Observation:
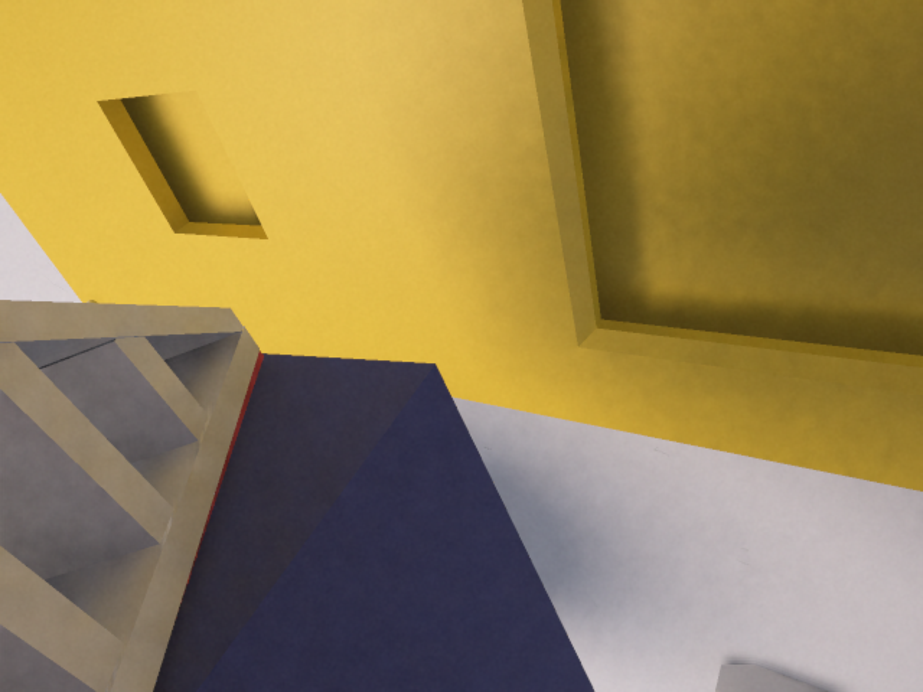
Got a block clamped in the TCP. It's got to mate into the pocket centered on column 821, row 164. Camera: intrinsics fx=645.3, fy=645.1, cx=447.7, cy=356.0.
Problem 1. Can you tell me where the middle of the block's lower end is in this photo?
(341, 516)
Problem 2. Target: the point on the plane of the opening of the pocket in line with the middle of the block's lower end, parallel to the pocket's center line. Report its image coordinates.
(506, 284)
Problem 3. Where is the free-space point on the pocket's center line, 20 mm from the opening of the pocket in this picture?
(784, 308)
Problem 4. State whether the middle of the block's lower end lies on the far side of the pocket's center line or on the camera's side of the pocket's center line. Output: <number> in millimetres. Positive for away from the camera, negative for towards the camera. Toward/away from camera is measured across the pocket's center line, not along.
29.2
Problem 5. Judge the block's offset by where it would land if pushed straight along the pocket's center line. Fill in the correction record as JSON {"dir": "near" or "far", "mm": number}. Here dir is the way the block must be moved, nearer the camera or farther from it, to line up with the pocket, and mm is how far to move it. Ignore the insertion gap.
{"dir": "near", "mm": 29.2}
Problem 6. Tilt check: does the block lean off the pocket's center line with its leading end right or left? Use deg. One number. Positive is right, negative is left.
0
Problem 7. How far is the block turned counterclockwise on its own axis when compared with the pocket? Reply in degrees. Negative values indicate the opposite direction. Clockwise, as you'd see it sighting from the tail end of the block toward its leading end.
8
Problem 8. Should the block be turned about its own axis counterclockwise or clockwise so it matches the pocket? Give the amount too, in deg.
clockwise, 8°
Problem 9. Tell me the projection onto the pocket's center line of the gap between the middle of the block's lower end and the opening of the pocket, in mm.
36.4 mm
